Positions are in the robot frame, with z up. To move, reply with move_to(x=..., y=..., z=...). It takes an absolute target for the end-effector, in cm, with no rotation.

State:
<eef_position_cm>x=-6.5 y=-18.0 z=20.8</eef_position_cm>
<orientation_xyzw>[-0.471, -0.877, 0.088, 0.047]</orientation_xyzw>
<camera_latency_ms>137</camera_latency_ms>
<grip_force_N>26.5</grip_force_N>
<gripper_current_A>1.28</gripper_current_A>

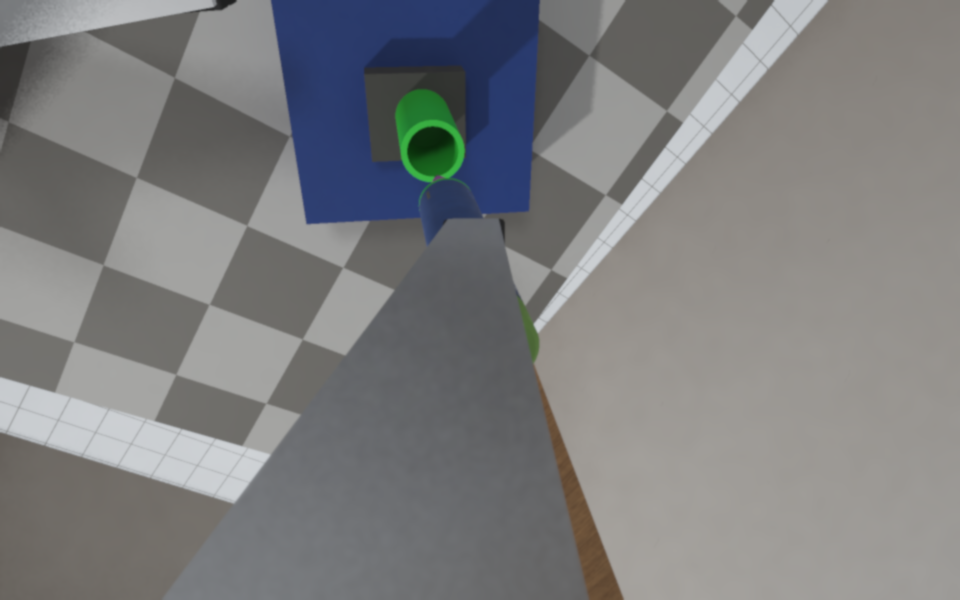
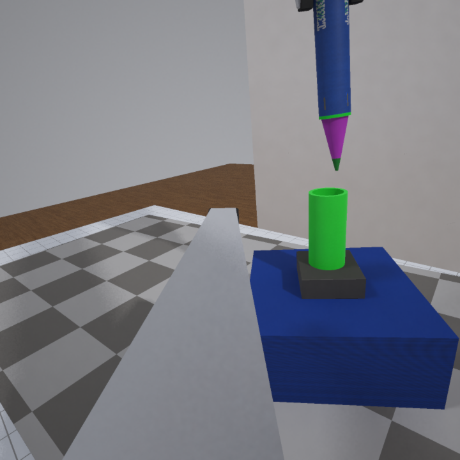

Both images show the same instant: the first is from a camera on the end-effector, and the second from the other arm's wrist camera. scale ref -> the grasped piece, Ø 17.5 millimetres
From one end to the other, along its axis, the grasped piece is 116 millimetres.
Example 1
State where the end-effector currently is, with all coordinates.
x=-6.5 y=-18.0 z=20.8
